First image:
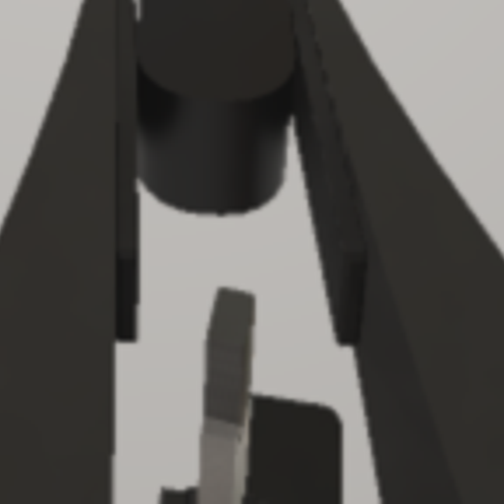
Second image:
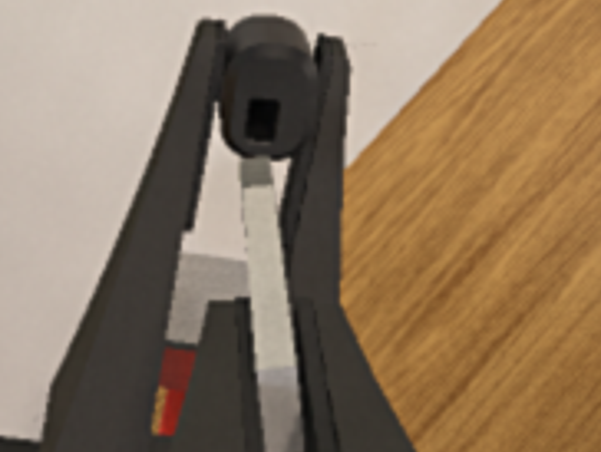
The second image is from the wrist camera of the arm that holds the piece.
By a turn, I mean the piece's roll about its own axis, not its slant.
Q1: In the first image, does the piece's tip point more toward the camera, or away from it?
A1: Toward
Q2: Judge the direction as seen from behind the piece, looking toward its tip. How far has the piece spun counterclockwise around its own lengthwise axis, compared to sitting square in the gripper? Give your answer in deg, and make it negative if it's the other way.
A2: +7.5
